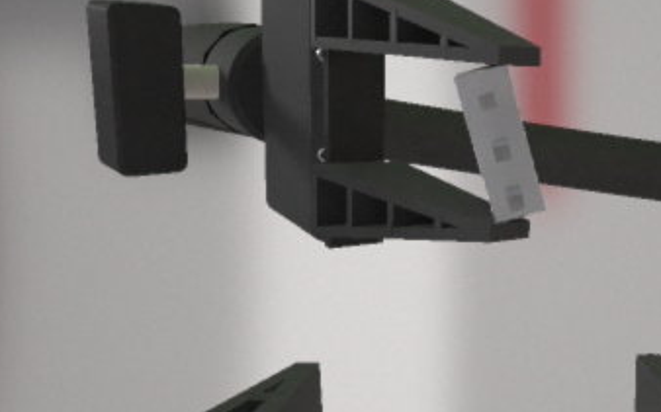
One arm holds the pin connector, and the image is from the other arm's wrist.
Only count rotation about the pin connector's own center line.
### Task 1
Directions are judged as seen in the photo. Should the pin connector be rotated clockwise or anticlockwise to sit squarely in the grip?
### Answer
Clockwise
